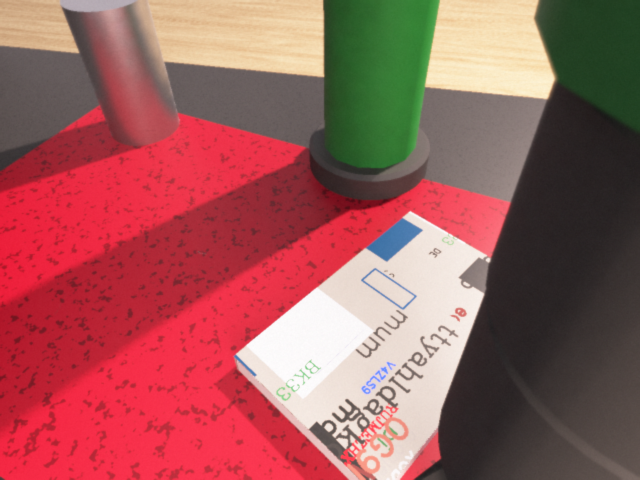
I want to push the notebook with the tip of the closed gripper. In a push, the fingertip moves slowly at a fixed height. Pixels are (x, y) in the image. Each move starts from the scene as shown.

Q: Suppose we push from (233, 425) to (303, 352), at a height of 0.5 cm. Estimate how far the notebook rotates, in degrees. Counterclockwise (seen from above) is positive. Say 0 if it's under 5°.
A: -13

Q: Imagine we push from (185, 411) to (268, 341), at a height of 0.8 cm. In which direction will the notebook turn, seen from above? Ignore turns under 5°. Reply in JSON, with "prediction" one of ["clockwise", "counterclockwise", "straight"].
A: {"prediction": "clockwise"}

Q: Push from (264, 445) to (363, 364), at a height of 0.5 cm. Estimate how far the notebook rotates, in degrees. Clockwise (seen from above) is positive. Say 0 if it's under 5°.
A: 0

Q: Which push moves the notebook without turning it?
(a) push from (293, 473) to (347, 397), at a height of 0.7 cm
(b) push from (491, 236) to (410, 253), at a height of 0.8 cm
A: (a)

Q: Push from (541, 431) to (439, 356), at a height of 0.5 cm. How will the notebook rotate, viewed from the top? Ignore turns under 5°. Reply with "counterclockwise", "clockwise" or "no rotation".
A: no rotation

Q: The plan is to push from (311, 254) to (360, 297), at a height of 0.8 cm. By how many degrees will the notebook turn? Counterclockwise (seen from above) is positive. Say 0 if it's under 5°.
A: 0
